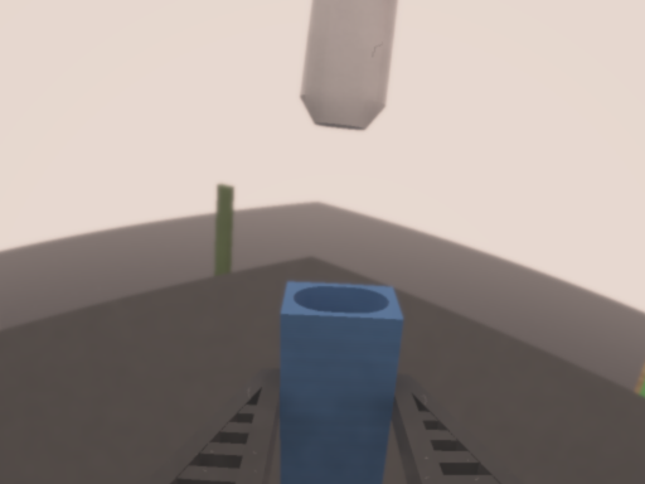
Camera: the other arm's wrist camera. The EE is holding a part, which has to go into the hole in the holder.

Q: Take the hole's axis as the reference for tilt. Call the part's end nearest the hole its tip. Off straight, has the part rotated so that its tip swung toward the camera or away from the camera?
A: Toward the camera

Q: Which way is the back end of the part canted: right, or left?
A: It's canted right.

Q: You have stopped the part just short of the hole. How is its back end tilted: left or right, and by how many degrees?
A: Right, 3°

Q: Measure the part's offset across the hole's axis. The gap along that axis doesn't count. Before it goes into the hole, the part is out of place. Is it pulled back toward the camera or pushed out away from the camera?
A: Pushed out

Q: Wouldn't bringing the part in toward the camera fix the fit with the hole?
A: Yes

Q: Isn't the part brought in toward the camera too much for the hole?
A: No

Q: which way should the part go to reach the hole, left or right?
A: right
